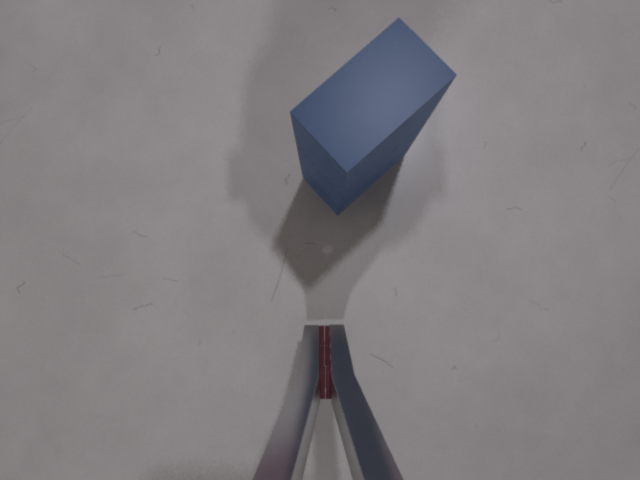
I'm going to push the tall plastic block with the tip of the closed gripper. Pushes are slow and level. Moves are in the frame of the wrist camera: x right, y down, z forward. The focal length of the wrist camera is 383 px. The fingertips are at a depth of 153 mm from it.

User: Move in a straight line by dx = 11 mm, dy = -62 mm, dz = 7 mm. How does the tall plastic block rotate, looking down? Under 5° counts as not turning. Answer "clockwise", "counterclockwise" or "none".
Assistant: clockwise

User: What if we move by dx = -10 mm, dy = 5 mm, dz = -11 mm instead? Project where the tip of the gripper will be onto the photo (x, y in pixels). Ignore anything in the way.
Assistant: (299, 359)

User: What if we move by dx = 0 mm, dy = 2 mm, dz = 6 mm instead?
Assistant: (324, 338)
